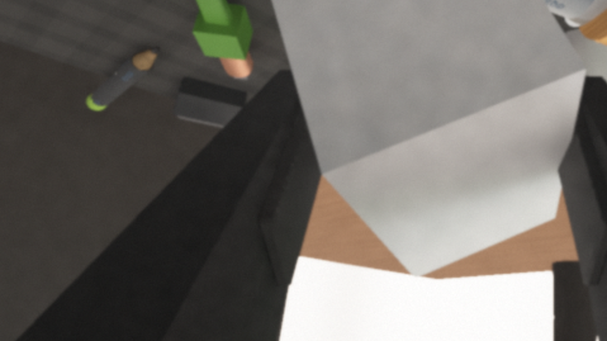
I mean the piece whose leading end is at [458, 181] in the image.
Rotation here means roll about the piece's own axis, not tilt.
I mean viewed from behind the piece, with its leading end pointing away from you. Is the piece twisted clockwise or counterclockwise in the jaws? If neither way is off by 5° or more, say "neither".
counterclockwise
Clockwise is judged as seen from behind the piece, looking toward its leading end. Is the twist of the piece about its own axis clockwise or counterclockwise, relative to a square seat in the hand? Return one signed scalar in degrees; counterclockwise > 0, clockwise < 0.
21.6
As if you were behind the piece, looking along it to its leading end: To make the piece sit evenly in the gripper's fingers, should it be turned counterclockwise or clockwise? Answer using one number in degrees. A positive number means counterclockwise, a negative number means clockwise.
-21.6
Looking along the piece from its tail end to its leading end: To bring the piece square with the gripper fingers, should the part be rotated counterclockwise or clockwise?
clockwise
